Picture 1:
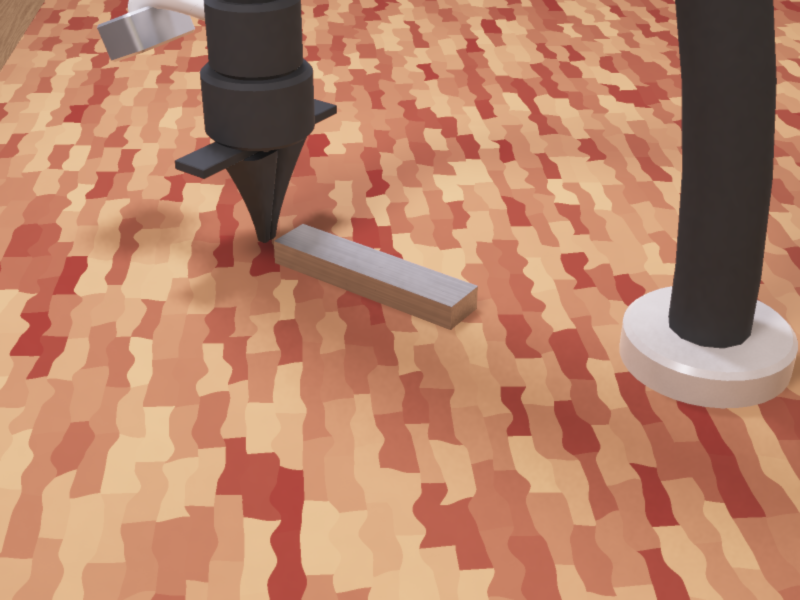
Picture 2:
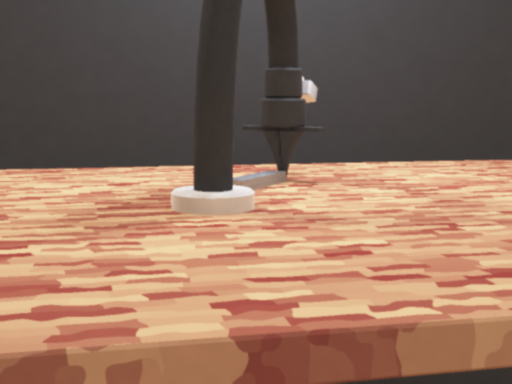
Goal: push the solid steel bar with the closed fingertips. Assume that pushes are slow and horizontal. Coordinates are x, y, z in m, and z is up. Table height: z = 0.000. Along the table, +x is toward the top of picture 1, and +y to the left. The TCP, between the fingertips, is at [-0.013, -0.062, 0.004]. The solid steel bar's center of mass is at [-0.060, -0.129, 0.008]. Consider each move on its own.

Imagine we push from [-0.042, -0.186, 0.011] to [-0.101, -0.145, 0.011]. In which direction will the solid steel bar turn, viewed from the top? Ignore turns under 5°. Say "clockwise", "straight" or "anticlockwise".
clockwise

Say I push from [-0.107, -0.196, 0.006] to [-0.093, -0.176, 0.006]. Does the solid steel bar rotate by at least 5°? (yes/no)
no

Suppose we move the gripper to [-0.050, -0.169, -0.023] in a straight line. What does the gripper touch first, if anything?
The solid steel bar

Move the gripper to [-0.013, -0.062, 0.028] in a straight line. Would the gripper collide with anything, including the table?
No.

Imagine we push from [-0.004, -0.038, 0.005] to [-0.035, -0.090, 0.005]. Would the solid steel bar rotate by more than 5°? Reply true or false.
false

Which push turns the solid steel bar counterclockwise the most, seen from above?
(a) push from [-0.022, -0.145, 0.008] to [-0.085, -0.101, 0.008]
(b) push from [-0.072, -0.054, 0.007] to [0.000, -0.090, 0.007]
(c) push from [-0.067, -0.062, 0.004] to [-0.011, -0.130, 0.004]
(a)

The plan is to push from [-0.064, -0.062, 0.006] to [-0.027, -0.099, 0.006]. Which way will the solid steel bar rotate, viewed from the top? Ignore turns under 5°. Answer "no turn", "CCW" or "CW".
CW

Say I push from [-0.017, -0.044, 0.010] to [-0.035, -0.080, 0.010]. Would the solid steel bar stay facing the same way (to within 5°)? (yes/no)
yes
